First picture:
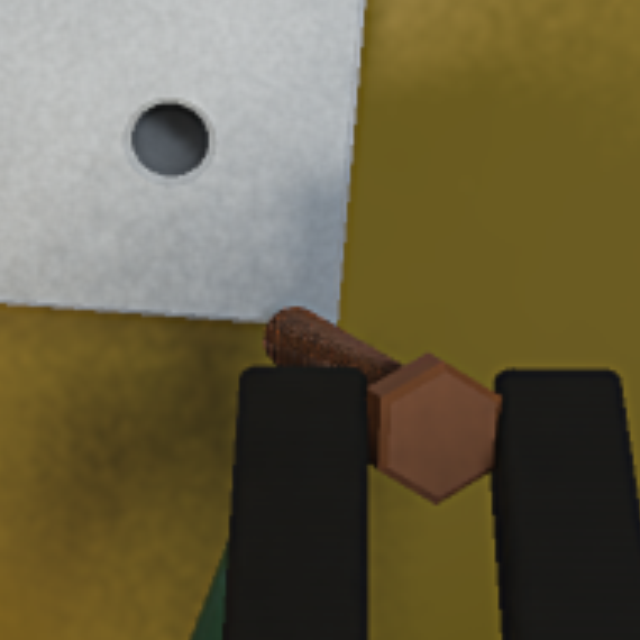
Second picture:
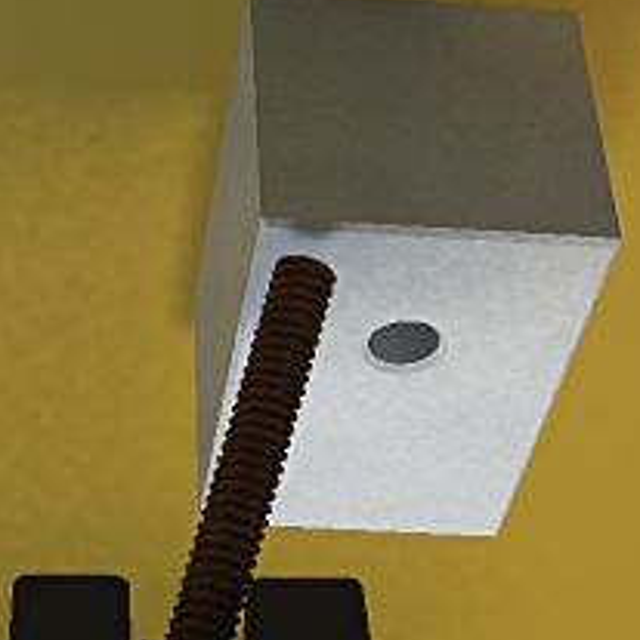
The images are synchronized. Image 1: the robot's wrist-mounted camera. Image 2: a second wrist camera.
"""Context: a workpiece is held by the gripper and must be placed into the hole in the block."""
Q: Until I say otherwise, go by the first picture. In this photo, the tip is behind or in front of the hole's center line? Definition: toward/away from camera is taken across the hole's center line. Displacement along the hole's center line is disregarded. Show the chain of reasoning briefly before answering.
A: The first picture: tip at [293, 337], hole at [169, 142]
The second picture: tip at [306, 270], hole at [404, 348]
Let g be the gap along the axis, d the offset away from the first picture's camera, and s the offset to the right in the first picture
s ≈ 13.9 mm
In the first picture it looks 14.6 mm out along the axis: 0.31 g + 0.95 d - 0.11 s = 14.6
In the second picture it looks -8.1 mm out along the axis: 0.79 g - 0.58 d - 0.2 s = -8.1
Solving: g = 4.6 mm, d = 15.5 mm
Answer: behind
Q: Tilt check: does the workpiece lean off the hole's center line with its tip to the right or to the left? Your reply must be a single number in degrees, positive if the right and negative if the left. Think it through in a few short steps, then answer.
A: Tip at [293, 337]
30 mm back along its center line: [388, 399]
If it were straight, that would be at [284, 481]
The difference has a component of 91.2 px to the right
At about 12.56 px/mm, that's 91.2 / 12.56 = 7.3 mm
Its back end leans asin(7.3 / 30) = 14° that way, so its tip points to the left
Answer: -14
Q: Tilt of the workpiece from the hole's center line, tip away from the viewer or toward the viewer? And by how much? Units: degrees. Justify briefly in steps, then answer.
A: Tip at [293, 337]
30 mm back along its center line: [388, 399]
If it were straight, that would be at [284, 481]
The difference has a component of 85.6 px toward the viewer
At about 11.55 px/mm, that's 85.6 / 11.55 = 7.4 mm
Its back end leans asin(7.4 / 30) = 14° that way, so its tip points away from the viewer
Answer: away, 14 degrees
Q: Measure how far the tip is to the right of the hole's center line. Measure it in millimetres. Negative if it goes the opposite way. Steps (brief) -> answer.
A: Tip at [293, 337], hole at [169, 142]
Gap along the axis ≈ 4.6 mm
Pushed straight in, it lands at [294, 318]
Its miss has a component of 149.1 px to the right
Scale that way ≈ 10.73 px/mm
Offset = 149.1 / 10.73 = 13.9 mm
Answer: 13.9
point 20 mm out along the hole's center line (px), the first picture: [151, 213]
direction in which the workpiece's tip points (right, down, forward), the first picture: [-0.29, -0.07, 0.95]
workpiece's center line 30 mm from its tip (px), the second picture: [220, 566]
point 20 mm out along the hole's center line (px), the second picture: [422, 514]
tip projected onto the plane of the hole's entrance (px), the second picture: [303, 232]
